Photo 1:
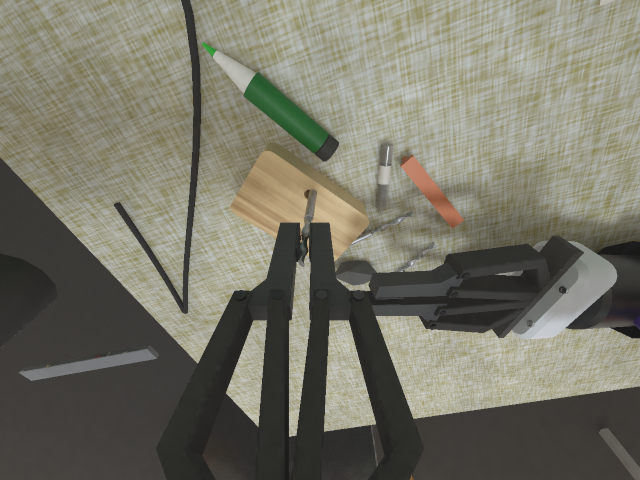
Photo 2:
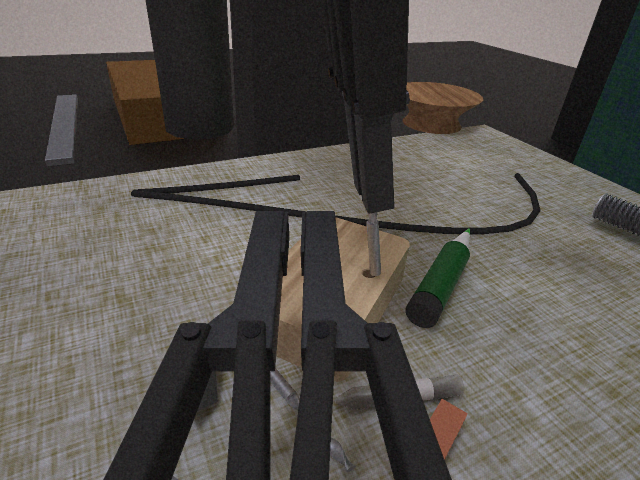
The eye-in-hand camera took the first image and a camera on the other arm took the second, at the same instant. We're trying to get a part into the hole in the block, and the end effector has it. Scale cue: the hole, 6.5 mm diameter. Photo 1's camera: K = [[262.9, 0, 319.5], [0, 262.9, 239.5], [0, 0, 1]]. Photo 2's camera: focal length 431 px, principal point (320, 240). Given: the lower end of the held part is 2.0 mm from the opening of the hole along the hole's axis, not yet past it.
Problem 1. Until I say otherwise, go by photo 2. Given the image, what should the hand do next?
Tilt the part's tail end 10.1° right, pivoting on its leading end. Move the part 0.0033 m left and 0.0021 m to the far side. Then guide it straight in.
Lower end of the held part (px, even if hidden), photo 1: (313, 192)
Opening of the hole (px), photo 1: (308, 194)
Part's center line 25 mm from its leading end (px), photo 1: (309, 214)
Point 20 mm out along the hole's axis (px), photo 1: (307, 206)
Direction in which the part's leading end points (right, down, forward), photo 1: [0.07, -0.66, 0.74]
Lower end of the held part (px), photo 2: (375, 273)
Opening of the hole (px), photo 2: (368, 273)
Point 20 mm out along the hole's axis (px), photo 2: (373, 240)
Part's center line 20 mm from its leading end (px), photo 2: (373, 239)
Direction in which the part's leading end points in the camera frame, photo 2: [0.12, 0.85, 0.52]
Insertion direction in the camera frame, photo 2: [-0.05, 0.83, 0.56]
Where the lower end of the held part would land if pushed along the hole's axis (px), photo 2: (375, 276)
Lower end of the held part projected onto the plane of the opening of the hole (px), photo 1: (313, 191)
